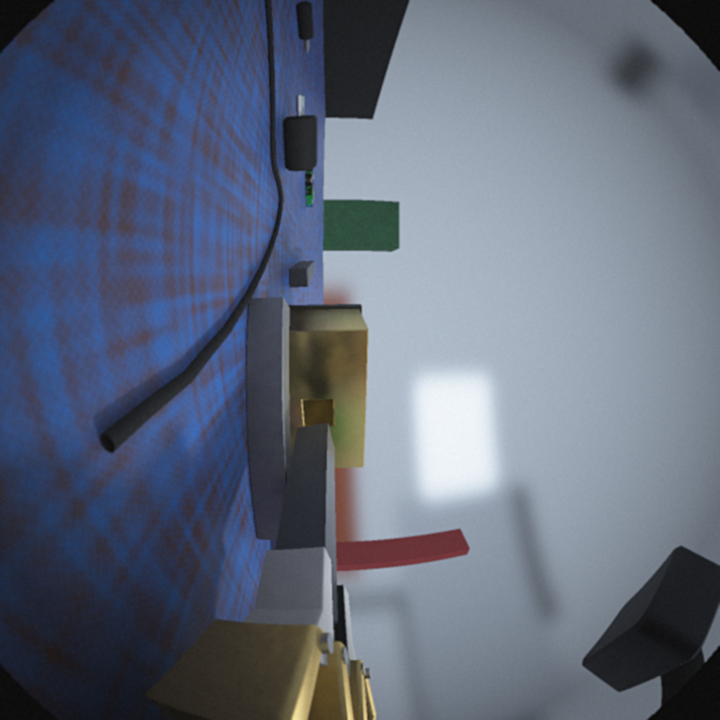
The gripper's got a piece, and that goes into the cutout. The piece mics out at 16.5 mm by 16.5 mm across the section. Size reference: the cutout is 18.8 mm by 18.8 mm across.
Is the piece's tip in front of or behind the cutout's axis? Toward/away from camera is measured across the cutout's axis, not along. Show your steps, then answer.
Leading end at (316, 437), cutout at (318, 413)
Gap along the axis ≈ 28.0 mm
Pushed straight in, it lands at (318, 410)
Its miss has a component of 3.0 px toward the viewer
Scale that way ≈ 1.36 px/mm
Offset = 3.0 / 1.36 = 2.2 mm
=> In front

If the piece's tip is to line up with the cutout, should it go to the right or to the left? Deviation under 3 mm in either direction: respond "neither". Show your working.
Leading end at (316, 437), cutout at (318, 413)
Gap along the axis ≈ 28.0 mm
Pushed straight in, it lands at (318, 410)
Its miss has a component of 0.4 px to the left
Scale that way ≈ 1.61 px/mm
Offset = 0.4 / 1.61 = 0.2 mm
=> neither

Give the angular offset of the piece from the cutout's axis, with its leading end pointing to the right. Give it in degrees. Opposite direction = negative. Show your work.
Leading end at (316, 437)
50 mm back along its center line: (310, 506)
If it were straight, that would be at (312, 508)
The difference has a component of 1.6 px to the left
At about 2.51 px/mm, that's 1.6 / 2.51 = 0.6 mm
Its tail end leans asin(0.6 / 50) = 1° that way, so its leading end points to the right
=> +1

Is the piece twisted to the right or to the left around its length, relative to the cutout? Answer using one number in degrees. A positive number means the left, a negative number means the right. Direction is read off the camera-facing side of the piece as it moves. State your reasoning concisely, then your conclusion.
Across its leading end, its midline runs from (303, 439) to (329, 435)
Matched to the cutout, that would run from (302, 437) to (329, 437)
So it's rolled about 10° to the left
=> +10

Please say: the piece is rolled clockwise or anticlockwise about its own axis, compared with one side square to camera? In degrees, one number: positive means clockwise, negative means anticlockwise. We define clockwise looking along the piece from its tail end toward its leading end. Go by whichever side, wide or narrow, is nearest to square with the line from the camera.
-17

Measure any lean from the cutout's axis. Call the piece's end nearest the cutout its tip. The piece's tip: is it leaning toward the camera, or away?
away

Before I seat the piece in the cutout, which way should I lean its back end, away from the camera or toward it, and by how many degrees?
Away from the camera, by 2 degrees.

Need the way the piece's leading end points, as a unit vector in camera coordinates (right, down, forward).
[-0.06, -0.32, 0.94]
